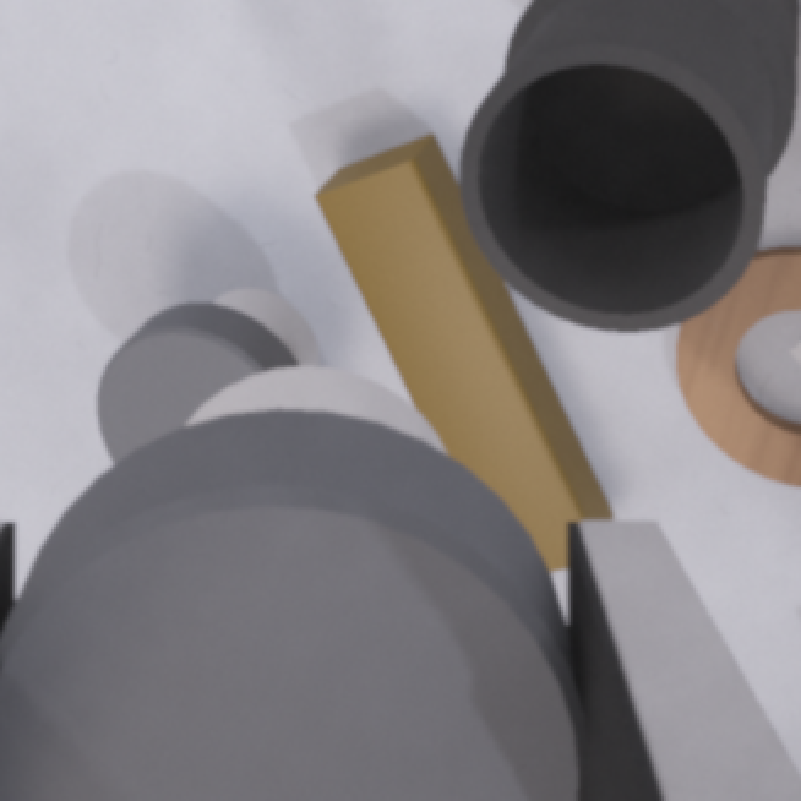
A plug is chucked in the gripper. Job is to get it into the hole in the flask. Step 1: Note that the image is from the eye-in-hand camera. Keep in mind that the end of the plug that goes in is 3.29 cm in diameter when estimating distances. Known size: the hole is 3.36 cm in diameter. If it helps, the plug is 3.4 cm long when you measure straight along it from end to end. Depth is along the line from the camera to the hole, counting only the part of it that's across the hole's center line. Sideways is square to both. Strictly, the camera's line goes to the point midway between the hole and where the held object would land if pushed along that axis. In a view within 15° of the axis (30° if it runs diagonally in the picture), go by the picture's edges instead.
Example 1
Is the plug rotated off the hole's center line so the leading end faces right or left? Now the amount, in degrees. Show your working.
Leading end at (308, 508)
30 mm back along its center line: (283, 739)
If it were straight, that would be at (167, 745)
The difference has a component of 101.1 px right
At about 13.22 px/mm, that's 101.1 / 13.22 = 7.6 mm
Its rear end leans asin(7.6 / 30) = 15° that way, so its leading end points left
Answer: 15° left
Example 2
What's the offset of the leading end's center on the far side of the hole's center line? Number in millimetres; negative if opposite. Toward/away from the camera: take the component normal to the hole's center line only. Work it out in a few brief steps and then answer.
Leading end at (308, 508), hole at (606, 191)
Gap along the axis ≈ 47.5 mm
Pushed straight in, it lands at (437, 290)
Its miss has a component of 167.8 px to the far side
Scale that way ≈ 6.88 px/mm
Offset = 167.8 / 6.88 = 24.4 mm
Answer: 24.4
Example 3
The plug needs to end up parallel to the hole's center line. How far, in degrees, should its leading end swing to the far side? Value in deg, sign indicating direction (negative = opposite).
-11
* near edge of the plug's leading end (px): (364, 377)
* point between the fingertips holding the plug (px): (291, 658)
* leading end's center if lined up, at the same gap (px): (530, 390)
